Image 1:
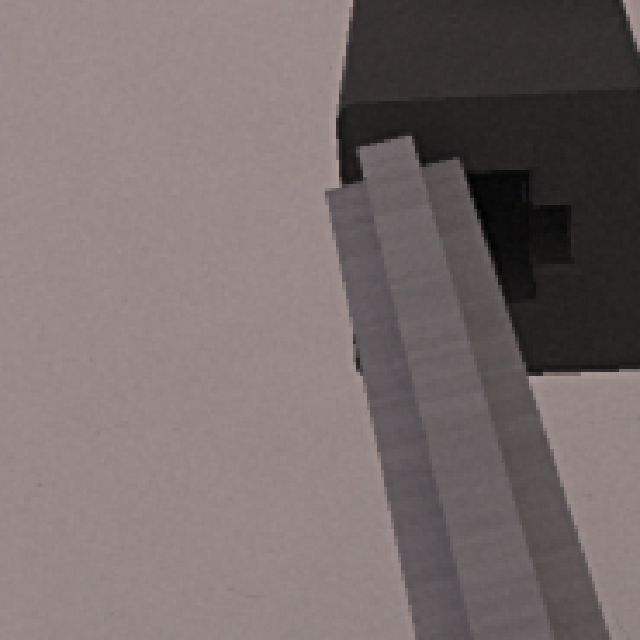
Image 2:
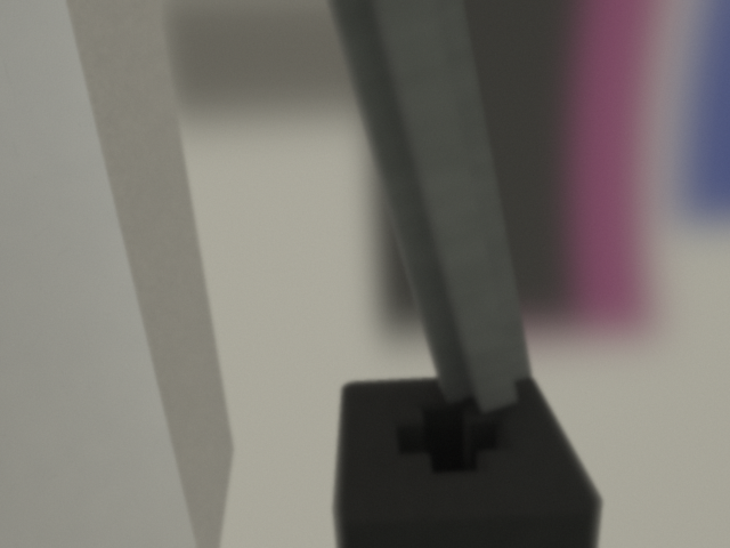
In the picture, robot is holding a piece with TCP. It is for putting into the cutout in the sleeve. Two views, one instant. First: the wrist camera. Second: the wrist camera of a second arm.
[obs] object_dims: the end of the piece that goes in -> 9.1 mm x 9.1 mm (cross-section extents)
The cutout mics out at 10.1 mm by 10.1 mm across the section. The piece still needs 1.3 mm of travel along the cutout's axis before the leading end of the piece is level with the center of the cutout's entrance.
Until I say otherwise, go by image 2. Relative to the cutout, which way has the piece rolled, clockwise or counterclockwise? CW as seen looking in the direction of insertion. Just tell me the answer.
counterclockwise
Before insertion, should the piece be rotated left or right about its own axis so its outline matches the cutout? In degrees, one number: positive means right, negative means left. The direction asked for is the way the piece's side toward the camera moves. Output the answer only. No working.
-7.7
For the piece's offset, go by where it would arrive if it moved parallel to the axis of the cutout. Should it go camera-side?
Yes.
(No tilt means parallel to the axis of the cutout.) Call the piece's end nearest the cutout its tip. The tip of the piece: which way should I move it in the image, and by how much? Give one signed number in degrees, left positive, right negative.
11.1°
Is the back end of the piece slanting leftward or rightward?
It slants leftward.
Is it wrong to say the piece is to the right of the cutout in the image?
No
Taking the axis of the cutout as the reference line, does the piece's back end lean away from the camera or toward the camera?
toward
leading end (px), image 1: [395, 191]
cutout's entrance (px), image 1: [500, 240]
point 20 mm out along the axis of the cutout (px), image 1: [512, 397]
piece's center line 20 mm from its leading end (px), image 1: [450, 401]
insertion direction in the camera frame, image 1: [0.01, -0.37, 0.93]
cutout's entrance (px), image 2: [449, 434]
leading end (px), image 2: [484, 381]
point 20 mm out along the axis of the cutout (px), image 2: [447, 231]
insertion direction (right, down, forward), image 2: [0.06, 0.94, 0.33]
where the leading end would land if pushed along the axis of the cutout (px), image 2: [484, 392]
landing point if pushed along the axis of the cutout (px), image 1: [396, 182]
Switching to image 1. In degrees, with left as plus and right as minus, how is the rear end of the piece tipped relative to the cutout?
-10.0°
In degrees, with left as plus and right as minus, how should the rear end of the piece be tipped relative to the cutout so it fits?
+10.0°
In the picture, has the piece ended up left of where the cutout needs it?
Yes
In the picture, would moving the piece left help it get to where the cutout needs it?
No
